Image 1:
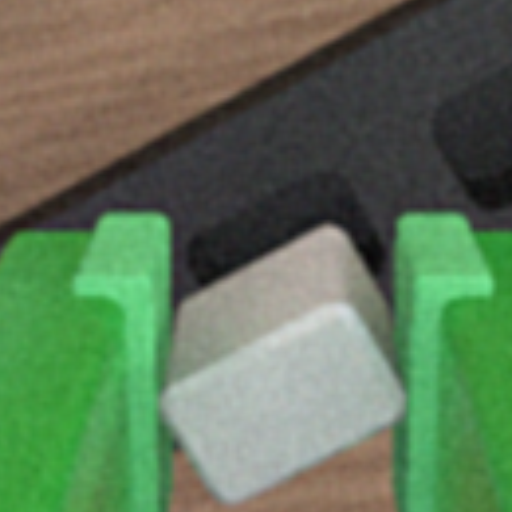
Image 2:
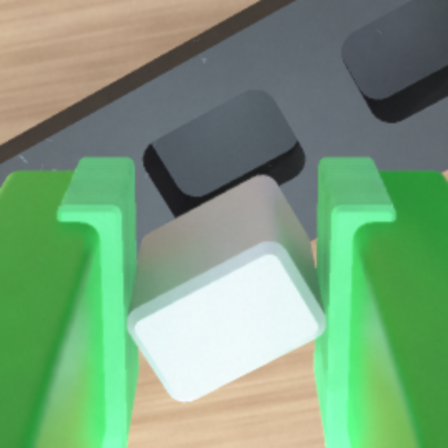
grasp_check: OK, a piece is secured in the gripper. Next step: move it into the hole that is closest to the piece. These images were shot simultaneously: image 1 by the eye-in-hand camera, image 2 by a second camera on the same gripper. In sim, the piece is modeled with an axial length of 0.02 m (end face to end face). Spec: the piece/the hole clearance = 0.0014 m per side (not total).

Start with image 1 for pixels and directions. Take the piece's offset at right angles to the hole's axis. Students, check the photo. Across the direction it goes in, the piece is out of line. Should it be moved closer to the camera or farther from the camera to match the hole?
Farther
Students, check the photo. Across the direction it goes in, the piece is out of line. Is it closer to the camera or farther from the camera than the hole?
Closer
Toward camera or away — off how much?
3 mm toward the camera.
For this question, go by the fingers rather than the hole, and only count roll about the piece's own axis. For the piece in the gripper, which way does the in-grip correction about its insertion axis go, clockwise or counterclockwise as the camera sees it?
clockwise
